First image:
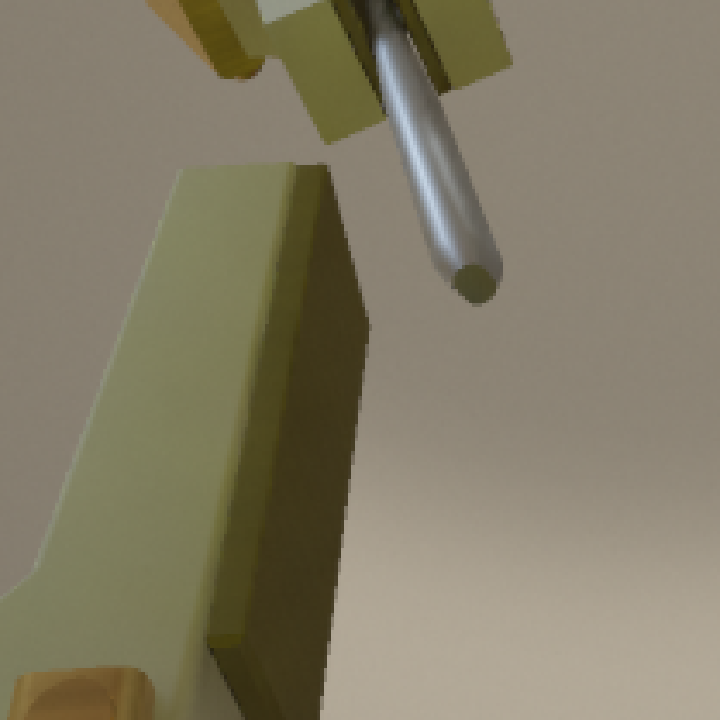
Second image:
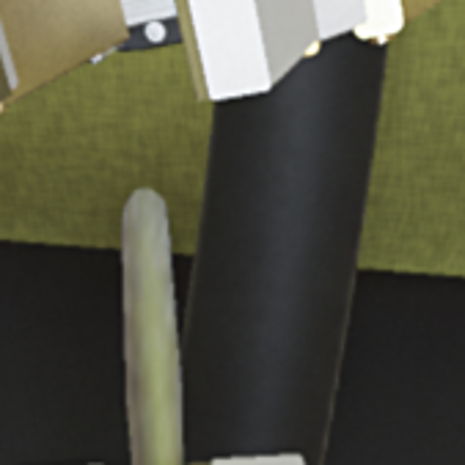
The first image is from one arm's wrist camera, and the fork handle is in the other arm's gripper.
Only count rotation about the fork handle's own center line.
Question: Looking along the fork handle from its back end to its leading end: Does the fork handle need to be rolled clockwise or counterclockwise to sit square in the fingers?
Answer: counterclockwise
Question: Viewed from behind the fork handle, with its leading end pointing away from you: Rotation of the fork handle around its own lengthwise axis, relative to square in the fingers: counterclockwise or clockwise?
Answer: clockwise
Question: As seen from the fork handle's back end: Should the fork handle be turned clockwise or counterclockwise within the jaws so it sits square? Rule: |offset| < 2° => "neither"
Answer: counterclockwise
